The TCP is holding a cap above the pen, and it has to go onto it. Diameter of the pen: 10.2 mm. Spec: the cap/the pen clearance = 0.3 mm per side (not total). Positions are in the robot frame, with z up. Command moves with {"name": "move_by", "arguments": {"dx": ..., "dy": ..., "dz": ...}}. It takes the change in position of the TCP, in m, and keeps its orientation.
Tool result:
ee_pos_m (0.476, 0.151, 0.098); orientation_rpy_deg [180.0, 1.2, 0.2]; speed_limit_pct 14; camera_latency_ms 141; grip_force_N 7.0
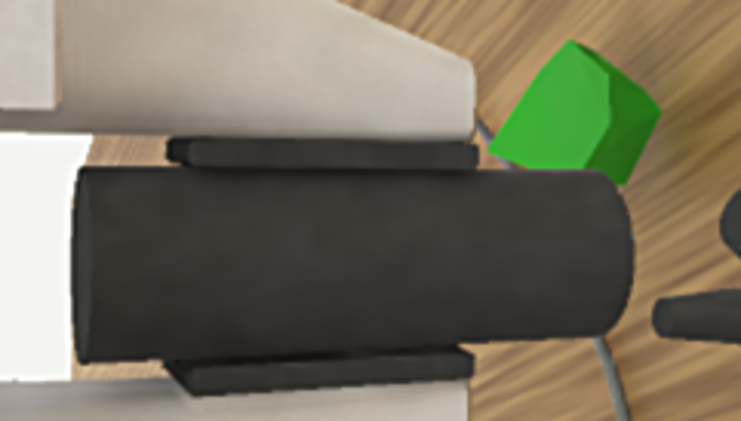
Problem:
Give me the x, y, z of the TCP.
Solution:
(0.476, 0.151, 0.098)
